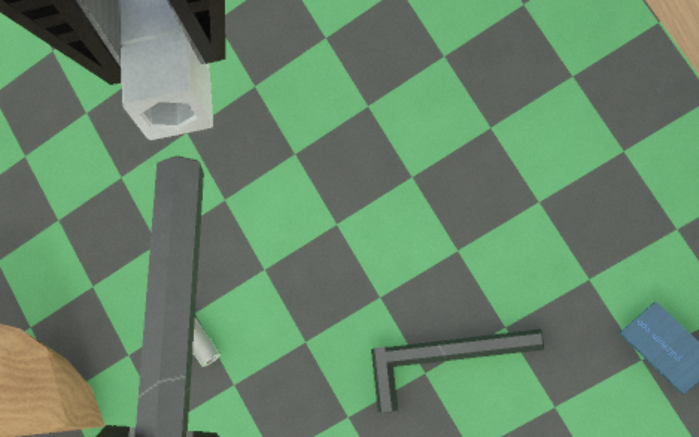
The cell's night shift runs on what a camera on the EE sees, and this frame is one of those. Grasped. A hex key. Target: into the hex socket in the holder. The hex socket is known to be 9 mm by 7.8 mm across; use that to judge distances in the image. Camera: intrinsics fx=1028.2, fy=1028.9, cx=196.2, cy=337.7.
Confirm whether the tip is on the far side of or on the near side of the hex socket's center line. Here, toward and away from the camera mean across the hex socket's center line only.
Near side
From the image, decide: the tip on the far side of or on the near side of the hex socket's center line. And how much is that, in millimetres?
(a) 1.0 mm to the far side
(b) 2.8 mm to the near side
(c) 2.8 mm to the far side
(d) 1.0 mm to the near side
b
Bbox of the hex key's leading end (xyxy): [160, 155, 200, 175]
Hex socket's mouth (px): [169, 116]
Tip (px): [180, 165]
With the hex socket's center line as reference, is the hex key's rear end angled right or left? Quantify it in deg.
7° left
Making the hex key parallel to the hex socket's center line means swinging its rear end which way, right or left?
Right
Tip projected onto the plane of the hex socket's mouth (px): [177, 107]
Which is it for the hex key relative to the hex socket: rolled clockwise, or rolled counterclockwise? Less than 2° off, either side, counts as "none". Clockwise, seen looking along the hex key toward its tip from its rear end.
Clockwise
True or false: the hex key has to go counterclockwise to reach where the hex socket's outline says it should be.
True.
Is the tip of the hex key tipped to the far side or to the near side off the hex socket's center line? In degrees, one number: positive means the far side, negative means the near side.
1
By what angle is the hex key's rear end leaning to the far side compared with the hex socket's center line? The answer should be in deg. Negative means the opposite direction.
-1
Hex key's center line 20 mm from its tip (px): [172, 279]
